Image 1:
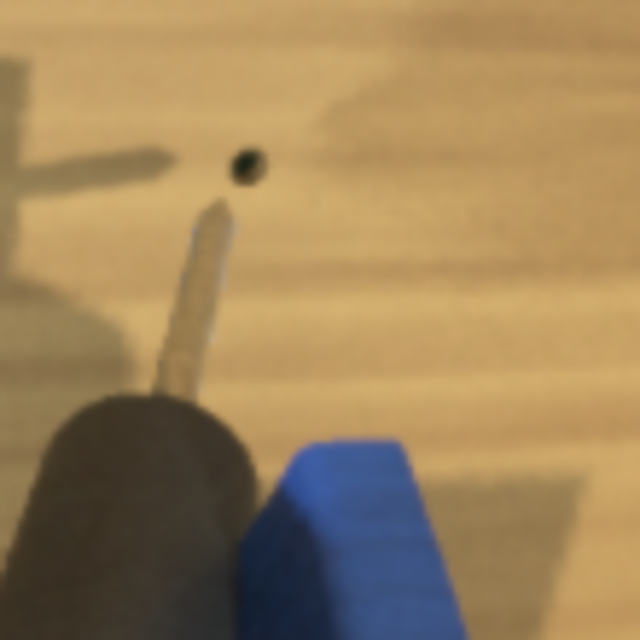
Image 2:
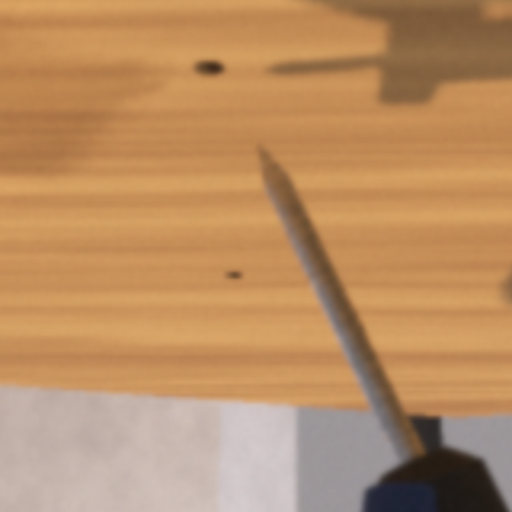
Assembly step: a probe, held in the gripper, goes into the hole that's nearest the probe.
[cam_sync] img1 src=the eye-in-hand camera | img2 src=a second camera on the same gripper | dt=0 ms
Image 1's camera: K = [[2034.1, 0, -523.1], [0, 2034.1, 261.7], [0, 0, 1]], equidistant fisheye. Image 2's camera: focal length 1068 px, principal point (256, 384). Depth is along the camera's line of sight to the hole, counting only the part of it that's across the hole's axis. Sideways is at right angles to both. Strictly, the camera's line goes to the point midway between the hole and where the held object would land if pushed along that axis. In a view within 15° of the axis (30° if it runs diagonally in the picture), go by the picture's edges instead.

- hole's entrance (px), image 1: (248, 167)
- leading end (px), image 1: (221, 200)
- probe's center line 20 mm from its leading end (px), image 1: (177, 382)
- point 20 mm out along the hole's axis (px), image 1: (380, 341)
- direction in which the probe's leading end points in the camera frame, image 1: [0.41, -0.44, 0.80]
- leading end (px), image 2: (259, 146)
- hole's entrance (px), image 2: (208, 68)
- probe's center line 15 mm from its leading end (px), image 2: (341, 314)
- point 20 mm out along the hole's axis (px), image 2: (206, 315)
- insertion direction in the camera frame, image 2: [0.00, -0.98, 0.19]
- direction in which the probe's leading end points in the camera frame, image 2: [-0.41, -0.89, 0.19]
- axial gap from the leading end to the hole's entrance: 6.2 mm
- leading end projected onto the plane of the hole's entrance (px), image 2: (259, 73)
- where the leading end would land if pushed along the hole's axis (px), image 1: (186, 152)
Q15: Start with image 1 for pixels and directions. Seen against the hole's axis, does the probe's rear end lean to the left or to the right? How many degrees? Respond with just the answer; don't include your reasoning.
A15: 18 deg left
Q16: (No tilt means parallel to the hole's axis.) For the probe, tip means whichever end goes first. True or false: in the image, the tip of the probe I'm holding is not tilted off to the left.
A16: True
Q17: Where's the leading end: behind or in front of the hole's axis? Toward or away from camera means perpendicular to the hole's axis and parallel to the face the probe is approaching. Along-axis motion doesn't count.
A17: in front
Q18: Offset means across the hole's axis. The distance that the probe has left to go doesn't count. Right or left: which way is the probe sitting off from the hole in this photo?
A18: left
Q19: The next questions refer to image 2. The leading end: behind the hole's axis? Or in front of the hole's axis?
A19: behind
